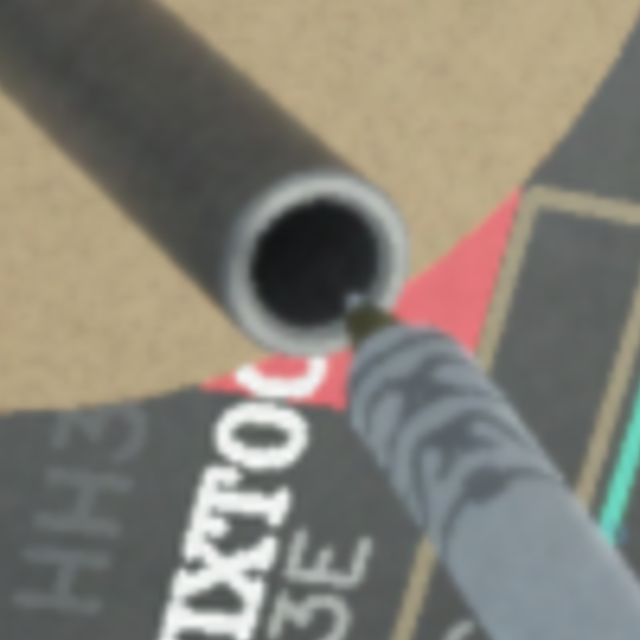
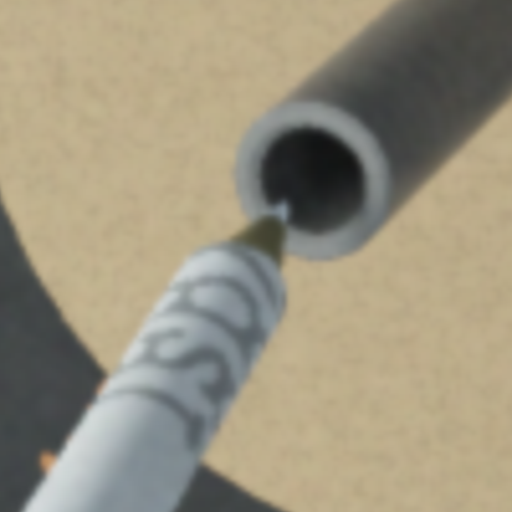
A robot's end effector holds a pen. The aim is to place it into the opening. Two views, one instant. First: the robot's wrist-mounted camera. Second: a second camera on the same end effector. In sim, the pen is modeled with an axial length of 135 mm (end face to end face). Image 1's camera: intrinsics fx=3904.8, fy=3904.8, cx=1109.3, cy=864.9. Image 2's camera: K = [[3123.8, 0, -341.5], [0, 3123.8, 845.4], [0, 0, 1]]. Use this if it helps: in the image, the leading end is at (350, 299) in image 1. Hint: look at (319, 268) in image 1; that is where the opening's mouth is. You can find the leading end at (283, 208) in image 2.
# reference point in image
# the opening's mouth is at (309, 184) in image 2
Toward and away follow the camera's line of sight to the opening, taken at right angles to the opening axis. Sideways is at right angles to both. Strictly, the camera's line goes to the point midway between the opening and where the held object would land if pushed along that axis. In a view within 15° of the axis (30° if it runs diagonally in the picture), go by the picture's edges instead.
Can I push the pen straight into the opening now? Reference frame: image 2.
No. Swing the pen's back end 8 deg up in the image and 3 deg away from the camera, pivoting on its leading end. Then slide it straight in.
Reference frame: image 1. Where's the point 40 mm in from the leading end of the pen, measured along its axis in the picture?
(547, 585)
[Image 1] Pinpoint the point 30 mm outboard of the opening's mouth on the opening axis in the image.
(534, 466)
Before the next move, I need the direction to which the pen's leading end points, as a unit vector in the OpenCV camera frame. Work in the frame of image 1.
[-0.40, -0.47, 0.79]
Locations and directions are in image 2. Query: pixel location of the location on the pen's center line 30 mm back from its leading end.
(160, 410)
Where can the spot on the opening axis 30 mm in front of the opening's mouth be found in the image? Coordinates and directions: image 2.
(129, 352)
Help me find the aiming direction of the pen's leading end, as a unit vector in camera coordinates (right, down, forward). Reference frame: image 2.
[0.40, -0.57, 0.72]
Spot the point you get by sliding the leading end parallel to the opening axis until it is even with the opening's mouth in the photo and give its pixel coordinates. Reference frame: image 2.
(310, 183)
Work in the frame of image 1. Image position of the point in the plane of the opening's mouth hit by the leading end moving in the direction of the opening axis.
(318, 270)
